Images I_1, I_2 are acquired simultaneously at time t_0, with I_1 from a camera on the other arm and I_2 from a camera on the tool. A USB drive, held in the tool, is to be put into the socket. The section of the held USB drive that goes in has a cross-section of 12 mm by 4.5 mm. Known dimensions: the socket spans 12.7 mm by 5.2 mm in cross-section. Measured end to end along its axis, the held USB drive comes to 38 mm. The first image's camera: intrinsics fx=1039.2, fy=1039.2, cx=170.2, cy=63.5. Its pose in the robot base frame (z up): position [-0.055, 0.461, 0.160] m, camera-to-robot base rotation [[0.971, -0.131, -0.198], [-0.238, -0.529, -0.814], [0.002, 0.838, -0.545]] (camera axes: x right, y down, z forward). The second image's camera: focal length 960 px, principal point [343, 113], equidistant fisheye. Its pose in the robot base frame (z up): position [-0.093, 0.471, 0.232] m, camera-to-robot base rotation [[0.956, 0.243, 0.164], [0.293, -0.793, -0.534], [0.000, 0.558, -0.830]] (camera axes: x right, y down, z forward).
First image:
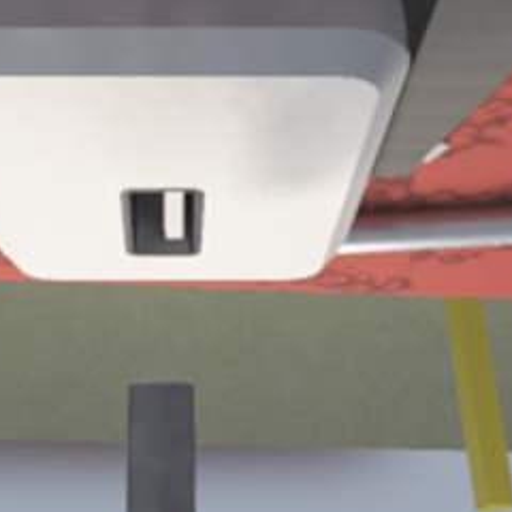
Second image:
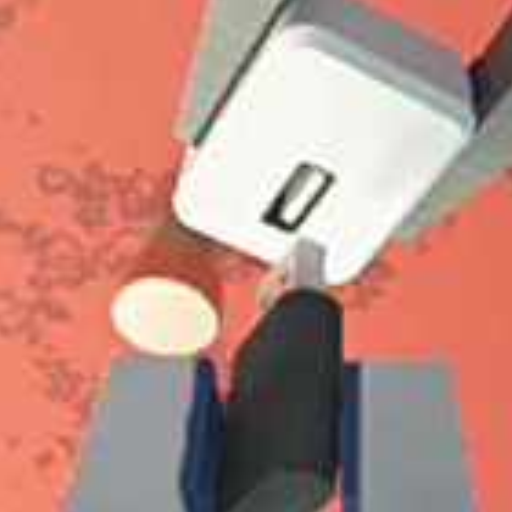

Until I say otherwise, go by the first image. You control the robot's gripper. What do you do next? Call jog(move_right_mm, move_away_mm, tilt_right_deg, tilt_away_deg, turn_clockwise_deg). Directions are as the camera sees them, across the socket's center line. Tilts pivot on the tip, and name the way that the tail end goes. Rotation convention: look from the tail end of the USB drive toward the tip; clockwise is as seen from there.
jog(0.0, 0.0, 0, 0, 0)

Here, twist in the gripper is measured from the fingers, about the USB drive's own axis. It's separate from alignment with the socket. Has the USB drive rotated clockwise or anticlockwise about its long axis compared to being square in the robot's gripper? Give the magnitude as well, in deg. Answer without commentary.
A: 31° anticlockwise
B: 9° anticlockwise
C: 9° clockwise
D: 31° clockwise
D
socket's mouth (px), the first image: [162, 224]
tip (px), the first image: [162, 401]
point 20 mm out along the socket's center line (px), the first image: [161, 490]
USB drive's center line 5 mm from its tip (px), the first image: [161, 473]
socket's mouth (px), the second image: [297, 199]
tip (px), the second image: [292, 266]
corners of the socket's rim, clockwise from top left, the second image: [303, 162], [335, 177], [291, 234], [260, 220]
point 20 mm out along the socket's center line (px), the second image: [289, 299]
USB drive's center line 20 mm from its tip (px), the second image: [283, 383]
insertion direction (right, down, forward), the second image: [0.01, -0.57, 0.82]
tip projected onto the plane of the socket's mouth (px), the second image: [297, 199]
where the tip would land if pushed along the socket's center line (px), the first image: [162, 224]
